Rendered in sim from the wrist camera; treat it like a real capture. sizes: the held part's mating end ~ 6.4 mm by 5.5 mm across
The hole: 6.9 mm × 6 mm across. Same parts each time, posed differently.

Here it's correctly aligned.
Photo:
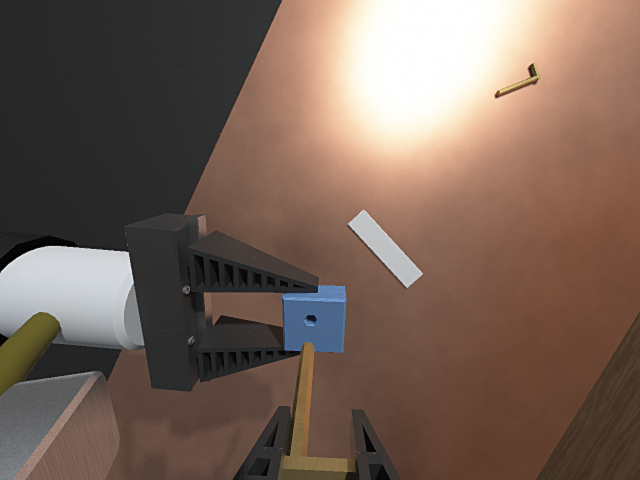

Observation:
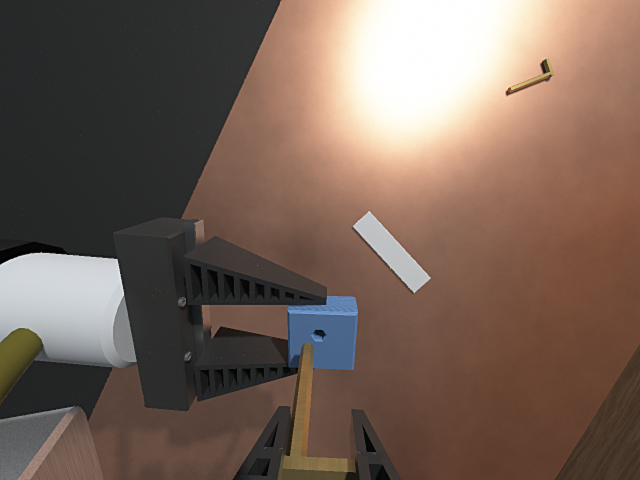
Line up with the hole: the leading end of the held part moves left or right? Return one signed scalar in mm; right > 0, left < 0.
4.9
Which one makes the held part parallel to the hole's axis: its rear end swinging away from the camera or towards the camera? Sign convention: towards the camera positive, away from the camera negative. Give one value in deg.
0
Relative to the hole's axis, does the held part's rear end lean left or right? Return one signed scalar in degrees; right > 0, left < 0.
0
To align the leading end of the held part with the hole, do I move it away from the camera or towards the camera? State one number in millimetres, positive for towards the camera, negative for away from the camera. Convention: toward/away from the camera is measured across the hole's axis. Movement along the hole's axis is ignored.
0.4
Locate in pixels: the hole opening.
[318, 335]
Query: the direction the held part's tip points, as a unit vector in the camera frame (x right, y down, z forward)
[0.03, -0.30, 0.95]
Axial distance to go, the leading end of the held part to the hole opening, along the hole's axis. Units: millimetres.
8.1 mm

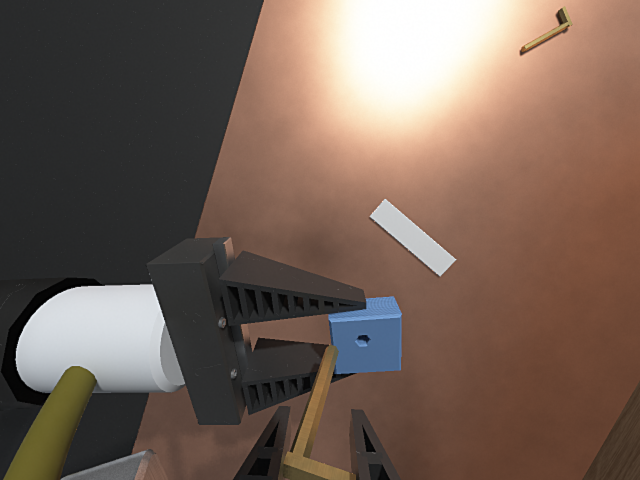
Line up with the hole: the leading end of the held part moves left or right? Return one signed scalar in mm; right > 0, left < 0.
15.3
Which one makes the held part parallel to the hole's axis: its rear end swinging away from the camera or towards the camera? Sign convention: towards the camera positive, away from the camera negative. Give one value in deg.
-5
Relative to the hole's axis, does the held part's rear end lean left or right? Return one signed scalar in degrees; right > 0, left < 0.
-13
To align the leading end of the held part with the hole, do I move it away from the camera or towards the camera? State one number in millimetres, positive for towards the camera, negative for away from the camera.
-2.5
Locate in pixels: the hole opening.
[363, 340]
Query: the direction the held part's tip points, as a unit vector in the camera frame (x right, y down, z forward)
[0.26, -0.28, 0.92]
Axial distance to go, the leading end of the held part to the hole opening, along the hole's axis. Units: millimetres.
6.6 mm

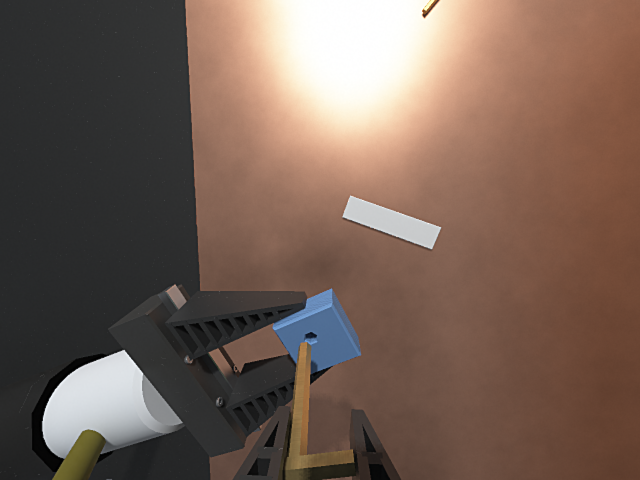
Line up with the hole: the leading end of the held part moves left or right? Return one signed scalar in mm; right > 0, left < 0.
2.6
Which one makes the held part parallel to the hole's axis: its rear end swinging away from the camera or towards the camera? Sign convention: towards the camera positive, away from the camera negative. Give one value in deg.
0
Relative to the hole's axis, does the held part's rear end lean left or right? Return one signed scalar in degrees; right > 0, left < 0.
2
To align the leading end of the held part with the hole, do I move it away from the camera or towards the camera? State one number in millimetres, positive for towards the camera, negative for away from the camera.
-4.1
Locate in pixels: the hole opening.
[310, 338]
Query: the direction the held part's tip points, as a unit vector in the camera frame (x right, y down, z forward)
[0.00, -0.30, 0.95]
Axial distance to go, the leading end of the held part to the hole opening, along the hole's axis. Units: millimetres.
11.1 mm

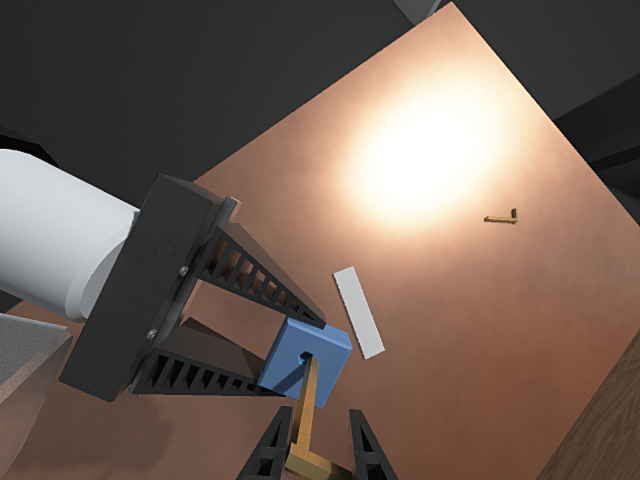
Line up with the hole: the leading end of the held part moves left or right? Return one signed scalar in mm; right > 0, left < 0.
-3.5
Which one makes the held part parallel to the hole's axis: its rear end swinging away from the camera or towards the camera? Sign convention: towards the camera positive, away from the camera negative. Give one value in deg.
-2
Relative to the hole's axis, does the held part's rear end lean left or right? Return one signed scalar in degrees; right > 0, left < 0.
-7
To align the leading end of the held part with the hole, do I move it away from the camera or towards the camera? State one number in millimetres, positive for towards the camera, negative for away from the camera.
1.6
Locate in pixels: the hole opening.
[305, 358]
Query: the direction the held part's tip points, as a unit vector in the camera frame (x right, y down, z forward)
[0.07, -0.07, 1.00]
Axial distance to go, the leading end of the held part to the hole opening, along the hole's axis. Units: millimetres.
0.5 mm

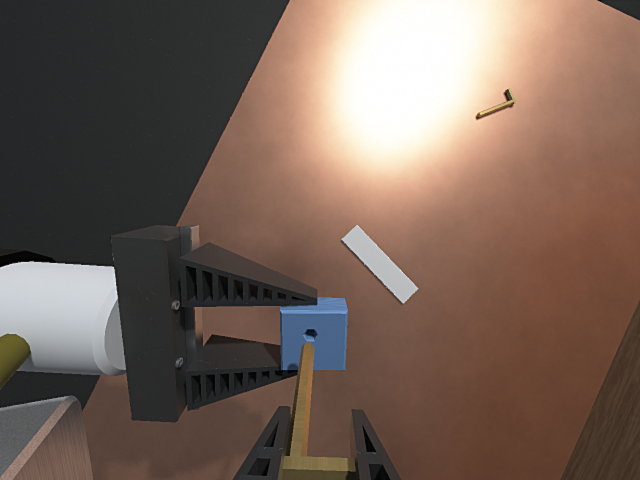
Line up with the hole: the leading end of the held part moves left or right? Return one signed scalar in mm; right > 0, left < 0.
1.0
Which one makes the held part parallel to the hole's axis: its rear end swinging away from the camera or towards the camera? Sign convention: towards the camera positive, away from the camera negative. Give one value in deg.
5
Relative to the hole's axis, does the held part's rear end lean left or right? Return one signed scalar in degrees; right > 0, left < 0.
-2
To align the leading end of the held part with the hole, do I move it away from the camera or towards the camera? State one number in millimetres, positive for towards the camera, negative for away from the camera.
-1.3
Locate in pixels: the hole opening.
[310, 335]
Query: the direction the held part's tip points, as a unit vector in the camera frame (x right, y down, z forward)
[0.03, -0.30, 0.95]
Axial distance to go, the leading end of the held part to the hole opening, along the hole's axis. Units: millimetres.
11.2 mm

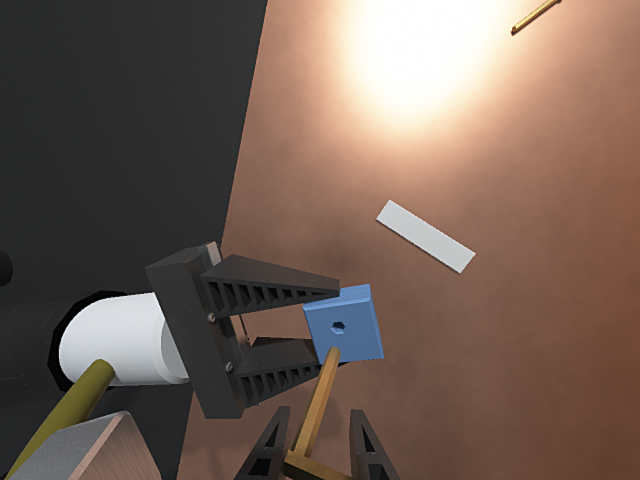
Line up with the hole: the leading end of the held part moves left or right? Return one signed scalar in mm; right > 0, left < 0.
0.4
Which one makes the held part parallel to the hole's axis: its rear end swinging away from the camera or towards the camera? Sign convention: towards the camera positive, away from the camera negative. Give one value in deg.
0
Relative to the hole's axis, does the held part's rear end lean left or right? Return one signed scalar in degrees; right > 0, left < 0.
-8
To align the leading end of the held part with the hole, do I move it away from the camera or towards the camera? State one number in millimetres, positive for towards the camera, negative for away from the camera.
5.1
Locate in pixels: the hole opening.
[338, 327]
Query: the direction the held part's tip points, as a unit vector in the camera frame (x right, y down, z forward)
[0.29, -0.26, 0.92]
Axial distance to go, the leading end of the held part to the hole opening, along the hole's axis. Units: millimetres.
11.1 mm

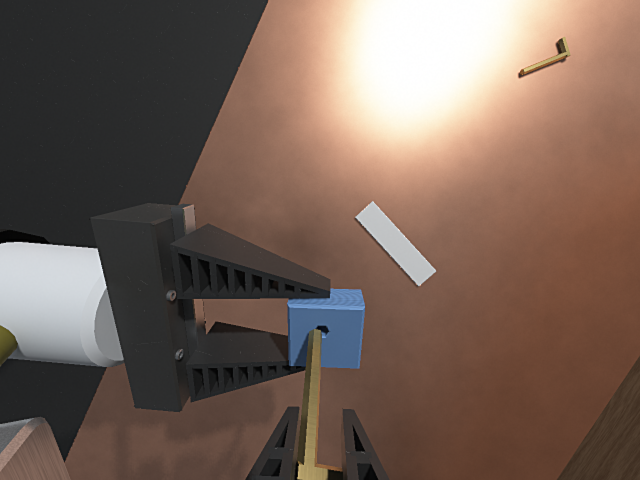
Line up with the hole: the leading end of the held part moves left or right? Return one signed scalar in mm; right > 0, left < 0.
2.9
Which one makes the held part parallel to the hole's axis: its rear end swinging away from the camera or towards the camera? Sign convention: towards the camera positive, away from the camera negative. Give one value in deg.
14
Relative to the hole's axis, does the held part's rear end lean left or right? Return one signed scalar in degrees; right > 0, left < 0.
0
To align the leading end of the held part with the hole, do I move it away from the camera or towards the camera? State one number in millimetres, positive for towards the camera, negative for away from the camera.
-0.1
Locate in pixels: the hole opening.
[321, 331]
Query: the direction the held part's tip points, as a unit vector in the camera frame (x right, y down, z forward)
[0.04, -0.54, 0.84]
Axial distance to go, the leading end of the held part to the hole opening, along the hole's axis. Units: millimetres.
0.8 mm
